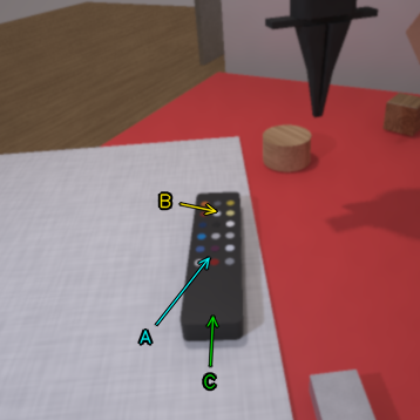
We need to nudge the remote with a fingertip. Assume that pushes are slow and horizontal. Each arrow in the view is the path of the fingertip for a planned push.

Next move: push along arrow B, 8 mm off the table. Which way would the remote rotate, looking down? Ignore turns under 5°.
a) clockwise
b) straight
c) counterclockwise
a
